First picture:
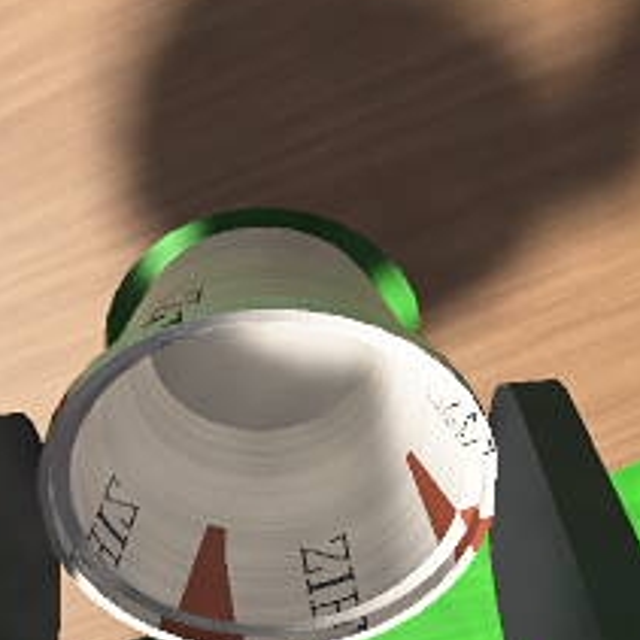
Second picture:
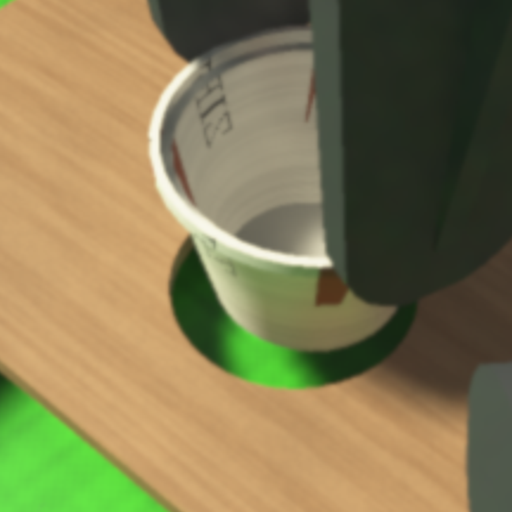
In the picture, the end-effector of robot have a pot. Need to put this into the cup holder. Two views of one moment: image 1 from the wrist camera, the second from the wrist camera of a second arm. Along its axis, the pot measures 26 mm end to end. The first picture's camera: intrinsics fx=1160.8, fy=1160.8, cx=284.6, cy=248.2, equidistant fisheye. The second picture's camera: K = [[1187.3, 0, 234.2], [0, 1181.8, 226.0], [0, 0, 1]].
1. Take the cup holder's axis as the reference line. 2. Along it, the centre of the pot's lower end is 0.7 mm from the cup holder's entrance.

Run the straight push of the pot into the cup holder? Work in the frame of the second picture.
Yes. It's lined up and straight, so push it straight in.
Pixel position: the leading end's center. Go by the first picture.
[261, 335]
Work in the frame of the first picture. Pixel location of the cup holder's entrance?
[263, 350]
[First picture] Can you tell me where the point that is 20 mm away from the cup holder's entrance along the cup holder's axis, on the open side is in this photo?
[267, 475]
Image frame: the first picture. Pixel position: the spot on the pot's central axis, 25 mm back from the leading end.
[268, 497]
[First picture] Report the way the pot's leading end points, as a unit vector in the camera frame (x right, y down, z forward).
[-0.04, -0.48, 0.87]
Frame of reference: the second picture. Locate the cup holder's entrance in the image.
[293, 283]
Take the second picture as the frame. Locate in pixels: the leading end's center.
[309, 272]
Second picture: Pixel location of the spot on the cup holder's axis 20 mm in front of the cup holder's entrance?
[297, 181]
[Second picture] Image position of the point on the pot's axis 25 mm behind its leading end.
[316, 141]
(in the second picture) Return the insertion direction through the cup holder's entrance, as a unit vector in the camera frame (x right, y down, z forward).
[0.02, 0.65, 0.76]
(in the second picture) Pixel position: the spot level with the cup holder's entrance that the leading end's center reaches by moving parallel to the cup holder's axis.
[309, 275]
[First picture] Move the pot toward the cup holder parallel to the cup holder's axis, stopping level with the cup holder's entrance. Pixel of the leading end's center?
[261, 331]
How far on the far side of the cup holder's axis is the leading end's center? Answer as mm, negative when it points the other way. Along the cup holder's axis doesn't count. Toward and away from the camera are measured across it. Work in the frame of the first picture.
-2.4
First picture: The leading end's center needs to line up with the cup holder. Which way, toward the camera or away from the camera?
Away
